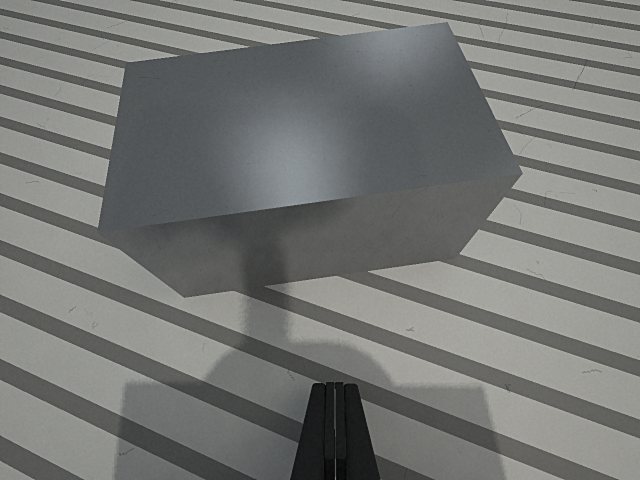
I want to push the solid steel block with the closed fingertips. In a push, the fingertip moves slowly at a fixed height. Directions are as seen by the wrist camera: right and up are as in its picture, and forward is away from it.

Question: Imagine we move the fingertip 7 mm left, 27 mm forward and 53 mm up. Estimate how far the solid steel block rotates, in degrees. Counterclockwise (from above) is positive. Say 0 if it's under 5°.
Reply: 0
